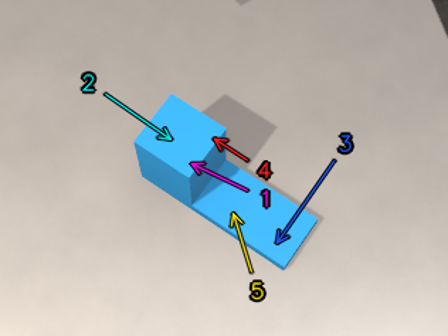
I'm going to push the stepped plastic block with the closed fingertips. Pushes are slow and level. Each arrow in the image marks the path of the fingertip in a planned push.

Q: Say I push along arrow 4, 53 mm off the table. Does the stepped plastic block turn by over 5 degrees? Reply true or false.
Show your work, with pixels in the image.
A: The push goes from (247, 160) to (214, 139).
In the image, it goes mostly left.
The center of mass is at (197, 166). Projected to the push's height, it's at (196, 155).
The push's line passes above the center of mass.
Pushing left, above the center of mass, turns it counterclockwise.
Answer: true
